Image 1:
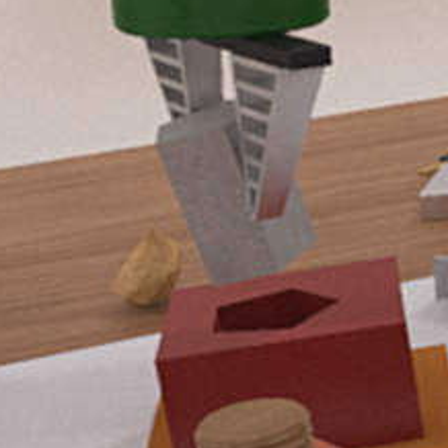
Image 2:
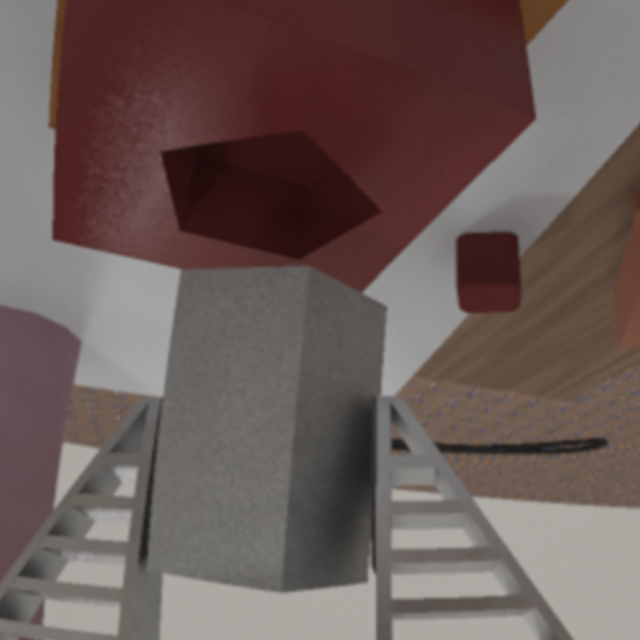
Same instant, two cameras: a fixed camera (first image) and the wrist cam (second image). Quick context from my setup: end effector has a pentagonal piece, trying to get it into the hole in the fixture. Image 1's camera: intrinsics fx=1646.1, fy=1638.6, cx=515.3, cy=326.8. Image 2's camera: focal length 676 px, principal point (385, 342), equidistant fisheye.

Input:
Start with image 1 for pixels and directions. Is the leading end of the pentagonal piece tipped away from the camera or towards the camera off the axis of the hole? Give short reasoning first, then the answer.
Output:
If it were straight, the pentagonal piece would be seen about 74° from end-on
It's seen about 72° from end-on
Its tail end leans 74 - 72 = 2° towards the camera, so its leading end points away from the camera
So: away
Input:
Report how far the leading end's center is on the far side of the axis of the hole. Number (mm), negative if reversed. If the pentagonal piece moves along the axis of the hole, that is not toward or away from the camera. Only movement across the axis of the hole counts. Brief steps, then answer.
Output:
Image 1: leading end at (260, 259), hole at (271, 311)
Image 2: leading end at (279, 296), hole at (264, 201)
Let g be the gap along the axis, d the offset away from image 1's camera, and s the offset to the right in image 1
s ≈ -0.2 mm
In image 1 it looks 17.0 mm out along the axis: 0.95 g + 0.31 d = 17.0
In image 2 it looks 5.2 mm across the axis (right is positive): -0.99 d + 0.12 s = 5.2
Solving: g = 19.6 mm, d = -5.3 mm
So: -5.3
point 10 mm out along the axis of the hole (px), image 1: (265, 282)
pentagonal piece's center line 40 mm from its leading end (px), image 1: (216, 145)
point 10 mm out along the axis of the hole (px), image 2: (257, 245)
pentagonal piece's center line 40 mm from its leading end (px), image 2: (257, 521)
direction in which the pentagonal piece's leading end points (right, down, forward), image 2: [0.07, -0.97, 0.22]
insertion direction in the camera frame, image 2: [0.04, -0.92, 0.39]
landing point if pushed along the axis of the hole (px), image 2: (290, 207)
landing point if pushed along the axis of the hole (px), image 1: (271, 316)
